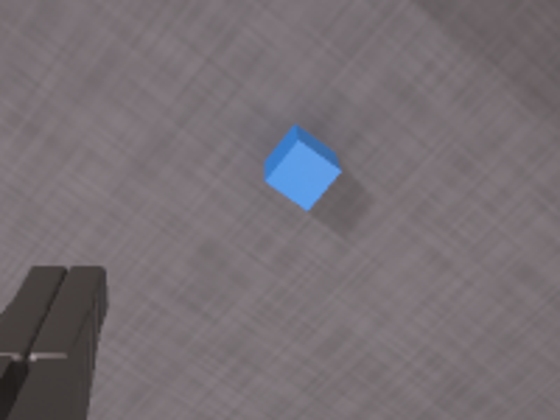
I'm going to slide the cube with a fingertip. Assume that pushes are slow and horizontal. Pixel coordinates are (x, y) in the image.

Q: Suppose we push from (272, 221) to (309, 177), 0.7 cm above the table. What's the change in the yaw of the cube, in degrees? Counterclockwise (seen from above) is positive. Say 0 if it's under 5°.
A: 40
